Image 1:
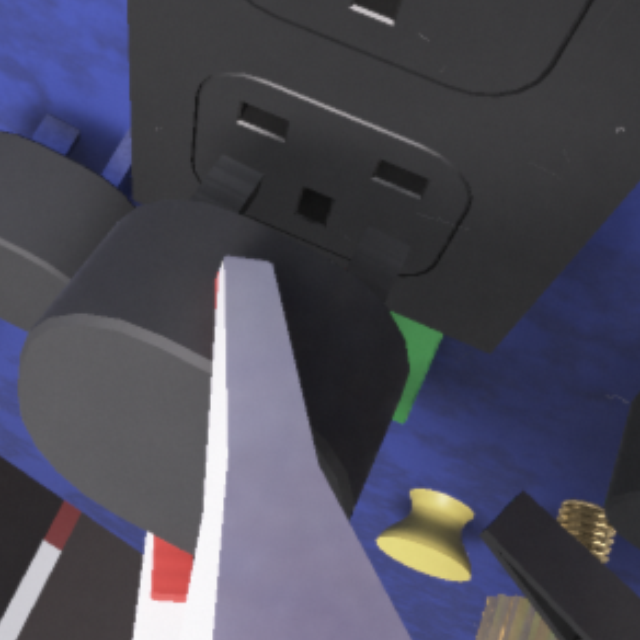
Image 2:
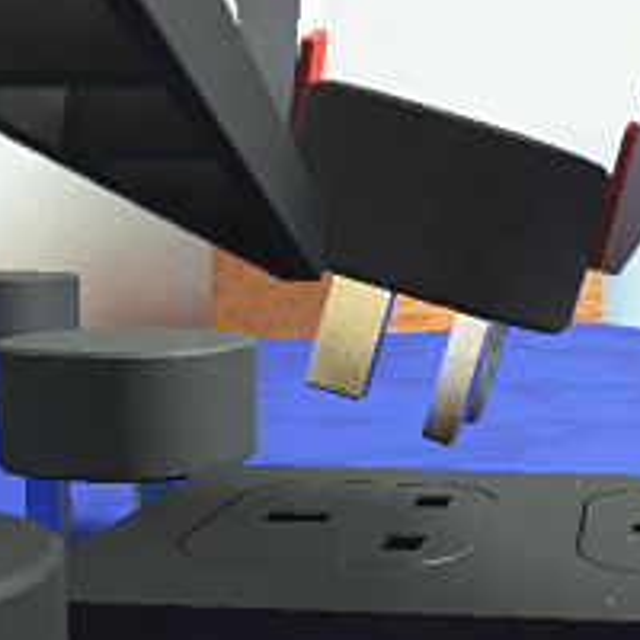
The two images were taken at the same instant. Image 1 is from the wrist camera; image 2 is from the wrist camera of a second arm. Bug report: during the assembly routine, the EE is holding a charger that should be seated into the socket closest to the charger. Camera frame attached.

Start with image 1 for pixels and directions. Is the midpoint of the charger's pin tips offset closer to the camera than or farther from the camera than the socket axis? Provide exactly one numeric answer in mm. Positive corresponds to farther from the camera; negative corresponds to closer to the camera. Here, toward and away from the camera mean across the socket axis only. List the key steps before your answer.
Image 1: leading end at (295,252), socket at (320,183)
Image 2: leading end at (387,408), socket at (349,517)
Let g be the gap along the axis, d the offset away from image 1's camera, and s the offset to the right in image 1
s ≈ 1.0 mm
In image 1 it looks 10.4 mm out along the axis: 0.85 g + 0.53 d = 10.4
In image 2 it looks 5.2 mm across the axis (right is positive): -0.95 d - 0.3 s = 5.2
Solving: g = 15.8 mm, d = -5.8 mm
Answer: -5.8

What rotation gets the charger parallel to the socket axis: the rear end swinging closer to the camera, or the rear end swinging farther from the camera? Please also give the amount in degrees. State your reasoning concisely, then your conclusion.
If it were straight, the charger would be seen about 62° from end-on
It's seen about 47° from end-on
Its rear end leans 62 - 47 = 15° closer to the camera, so its leading end points farther from the camera
Answer: farther, 15°

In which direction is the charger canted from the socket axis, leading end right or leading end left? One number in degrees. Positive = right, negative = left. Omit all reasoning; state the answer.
4

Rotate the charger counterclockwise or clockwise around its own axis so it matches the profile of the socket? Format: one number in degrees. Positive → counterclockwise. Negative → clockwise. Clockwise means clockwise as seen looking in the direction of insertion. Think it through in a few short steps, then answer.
Across its leading end, its midline runs from (208,209) to (384,296)
Matched to the socket, that would run from (207,210) to (385,295)
So it's rolled about 1° clockwise
Answer: 1

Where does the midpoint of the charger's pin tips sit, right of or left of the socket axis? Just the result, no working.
right

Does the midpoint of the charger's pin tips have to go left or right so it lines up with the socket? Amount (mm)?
left, 1.0 mm
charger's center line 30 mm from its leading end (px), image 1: (204,405)
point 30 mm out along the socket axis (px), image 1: (243,346)
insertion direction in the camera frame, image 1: [0.40, -0.81, 0.43]
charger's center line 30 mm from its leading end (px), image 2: (449,195)
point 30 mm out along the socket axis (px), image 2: (348,302)
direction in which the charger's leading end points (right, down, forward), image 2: [-0.29, 0.95, 0.08]
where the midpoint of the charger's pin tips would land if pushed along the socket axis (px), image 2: (387,521)
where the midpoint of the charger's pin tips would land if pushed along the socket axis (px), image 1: (335,168)

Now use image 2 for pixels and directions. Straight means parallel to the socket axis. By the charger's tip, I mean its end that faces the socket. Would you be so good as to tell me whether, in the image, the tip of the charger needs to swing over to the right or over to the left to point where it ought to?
It needs to swing 16° over to the right.

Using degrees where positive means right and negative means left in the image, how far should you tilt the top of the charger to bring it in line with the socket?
-16°
